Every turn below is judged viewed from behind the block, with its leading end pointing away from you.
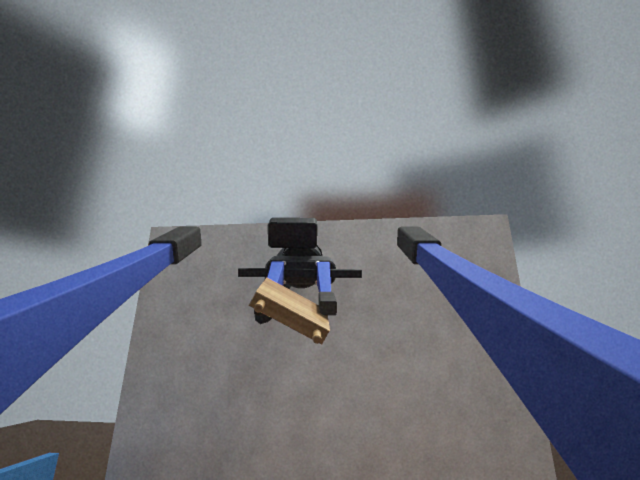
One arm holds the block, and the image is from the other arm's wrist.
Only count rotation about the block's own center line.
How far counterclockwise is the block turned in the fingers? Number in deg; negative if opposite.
28

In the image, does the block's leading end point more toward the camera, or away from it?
Toward
